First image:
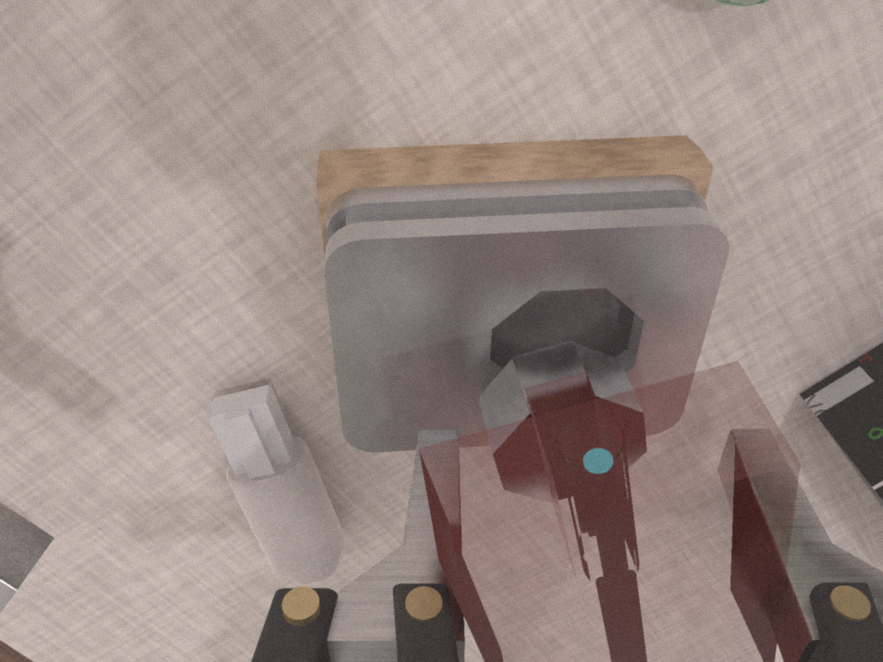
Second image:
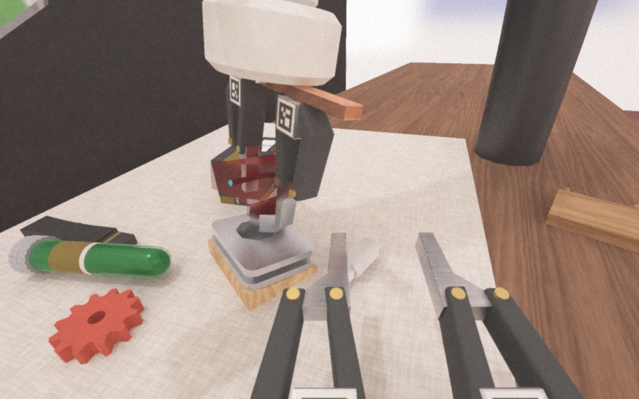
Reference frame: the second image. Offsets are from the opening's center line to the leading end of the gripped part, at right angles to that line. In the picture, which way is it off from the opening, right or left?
right
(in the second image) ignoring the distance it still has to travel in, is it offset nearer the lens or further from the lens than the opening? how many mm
further from the lens, 1.8 mm
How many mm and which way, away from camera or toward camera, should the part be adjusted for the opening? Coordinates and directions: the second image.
1.8 mm toward the camera.
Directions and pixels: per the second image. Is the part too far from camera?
Yes
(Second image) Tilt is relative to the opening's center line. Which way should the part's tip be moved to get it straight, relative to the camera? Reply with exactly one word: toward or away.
away
